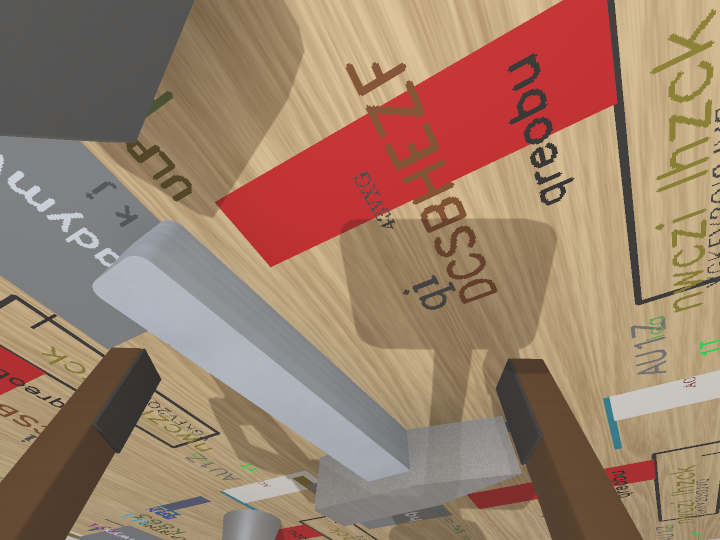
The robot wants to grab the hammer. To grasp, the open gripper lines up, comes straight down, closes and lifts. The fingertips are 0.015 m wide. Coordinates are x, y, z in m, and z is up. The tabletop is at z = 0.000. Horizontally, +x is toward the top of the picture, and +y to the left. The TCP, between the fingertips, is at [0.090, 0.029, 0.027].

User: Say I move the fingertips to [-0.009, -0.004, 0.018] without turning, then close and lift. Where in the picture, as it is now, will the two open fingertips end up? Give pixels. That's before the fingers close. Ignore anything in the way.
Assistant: [297, 476] and [513, 483]

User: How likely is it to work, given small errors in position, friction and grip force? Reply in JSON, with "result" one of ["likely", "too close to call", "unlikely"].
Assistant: {"result": "too close to call"}

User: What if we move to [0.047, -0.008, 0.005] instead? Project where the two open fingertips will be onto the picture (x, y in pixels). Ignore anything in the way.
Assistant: [296, 387] and [546, 393]

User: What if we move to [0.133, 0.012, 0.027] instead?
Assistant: [160, 248] and [619, 259]

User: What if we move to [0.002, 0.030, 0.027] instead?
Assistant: [218, 485] and [451, 492]

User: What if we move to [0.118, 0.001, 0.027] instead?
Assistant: [220, 297] and [635, 308]

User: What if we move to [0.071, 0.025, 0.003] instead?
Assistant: [208, 346] and [479, 353]

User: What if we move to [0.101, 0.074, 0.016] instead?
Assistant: [17, 311] and [355, 320]
